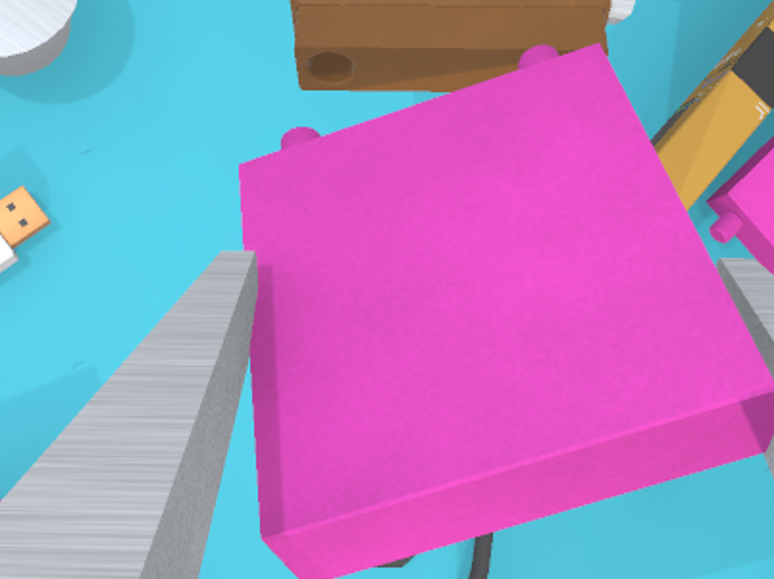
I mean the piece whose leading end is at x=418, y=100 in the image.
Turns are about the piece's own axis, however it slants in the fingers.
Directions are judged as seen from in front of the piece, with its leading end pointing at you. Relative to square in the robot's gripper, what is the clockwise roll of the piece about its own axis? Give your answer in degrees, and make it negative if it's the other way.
17
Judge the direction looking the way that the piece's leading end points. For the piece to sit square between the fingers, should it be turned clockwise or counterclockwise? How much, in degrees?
clockwise, 17 degrees
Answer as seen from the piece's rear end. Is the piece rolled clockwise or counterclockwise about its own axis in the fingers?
counterclockwise
